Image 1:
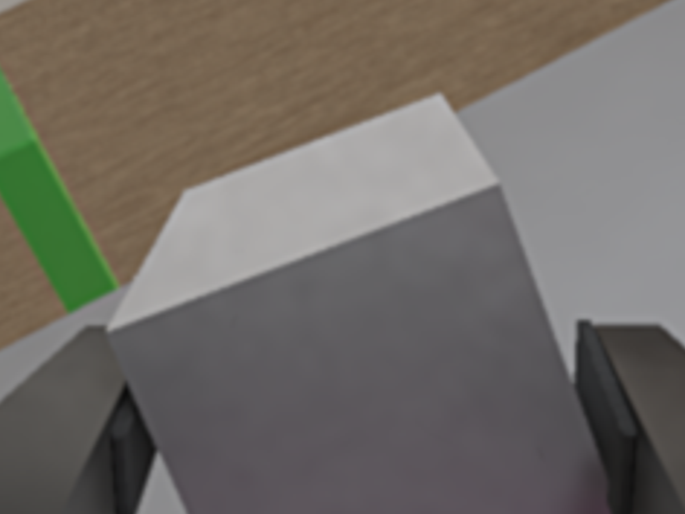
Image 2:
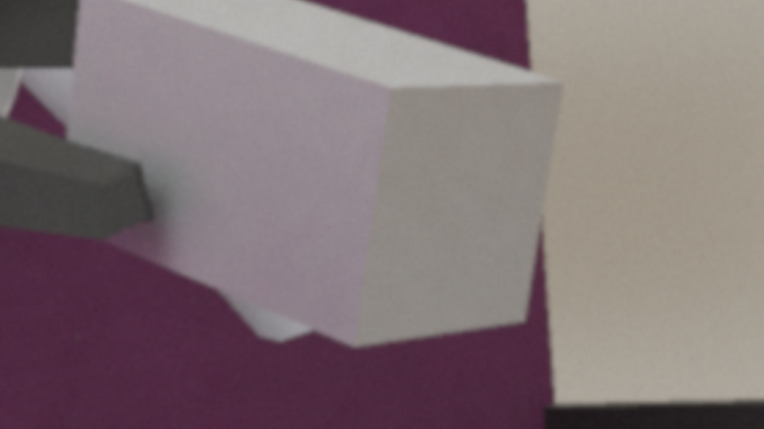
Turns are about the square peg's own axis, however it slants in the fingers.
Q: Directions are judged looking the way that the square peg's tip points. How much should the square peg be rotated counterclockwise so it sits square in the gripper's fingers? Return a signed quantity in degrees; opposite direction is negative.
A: -21

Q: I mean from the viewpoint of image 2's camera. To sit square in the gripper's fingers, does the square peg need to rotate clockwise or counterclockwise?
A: counterclockwise

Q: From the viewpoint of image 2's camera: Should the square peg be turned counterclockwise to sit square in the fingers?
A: yes
